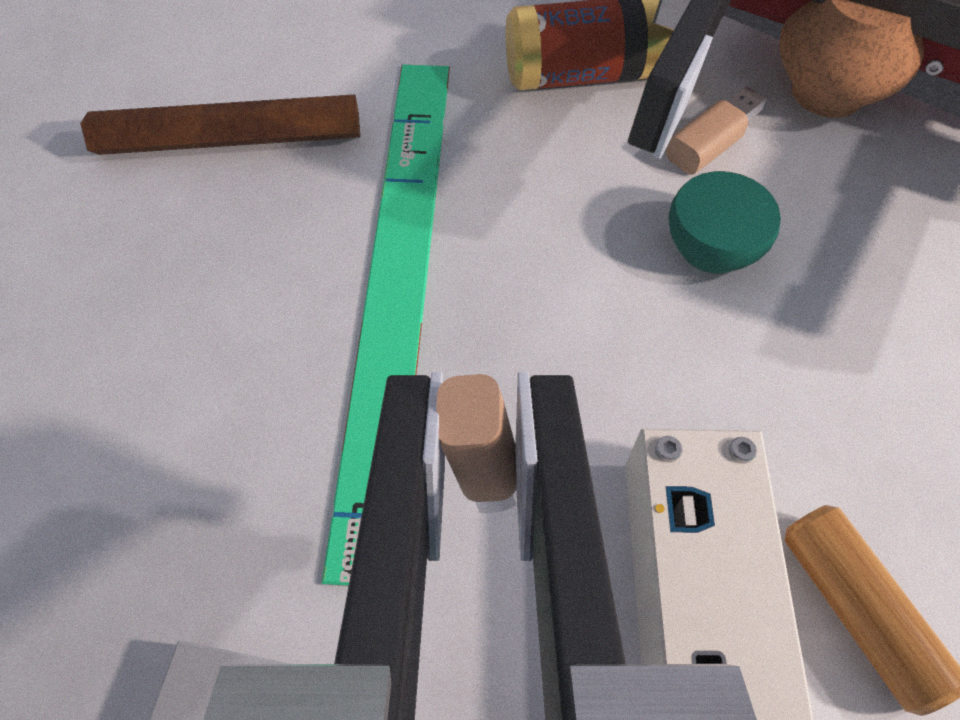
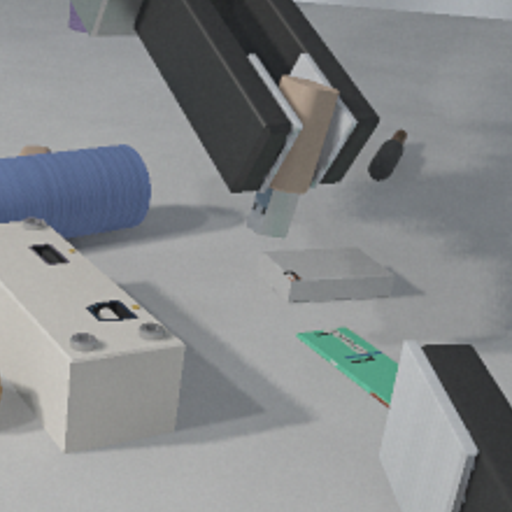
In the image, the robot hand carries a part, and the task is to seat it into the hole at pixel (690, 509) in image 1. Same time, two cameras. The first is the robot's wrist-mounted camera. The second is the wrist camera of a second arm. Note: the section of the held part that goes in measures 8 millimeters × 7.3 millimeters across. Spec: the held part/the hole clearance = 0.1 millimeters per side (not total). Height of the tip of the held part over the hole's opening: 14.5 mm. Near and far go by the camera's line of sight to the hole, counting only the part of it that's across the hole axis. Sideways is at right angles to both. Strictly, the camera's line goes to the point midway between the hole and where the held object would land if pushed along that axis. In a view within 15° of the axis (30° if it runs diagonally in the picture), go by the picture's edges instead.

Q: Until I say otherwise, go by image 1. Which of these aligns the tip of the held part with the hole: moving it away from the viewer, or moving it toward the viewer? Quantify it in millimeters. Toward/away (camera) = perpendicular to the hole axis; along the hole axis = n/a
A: 18.8 mm away

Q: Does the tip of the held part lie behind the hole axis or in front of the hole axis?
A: in front

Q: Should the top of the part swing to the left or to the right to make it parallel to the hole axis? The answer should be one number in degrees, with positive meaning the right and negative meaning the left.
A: 9

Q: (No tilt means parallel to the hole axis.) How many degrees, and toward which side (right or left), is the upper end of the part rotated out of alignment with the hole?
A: 9° to the left
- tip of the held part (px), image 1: [498, 493]
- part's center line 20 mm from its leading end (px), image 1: [483, 451]
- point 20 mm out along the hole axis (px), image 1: [714, 475]
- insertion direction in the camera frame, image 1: [0.00, 0.50, 0.87]
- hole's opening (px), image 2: [110, 311]
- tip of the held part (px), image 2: [264, 231]
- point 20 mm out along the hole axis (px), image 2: [117, 230]
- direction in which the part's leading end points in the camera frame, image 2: [-0.21, 0.89, 0.40]
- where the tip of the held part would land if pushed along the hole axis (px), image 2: [255, 286]
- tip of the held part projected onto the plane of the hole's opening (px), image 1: [496, 516]
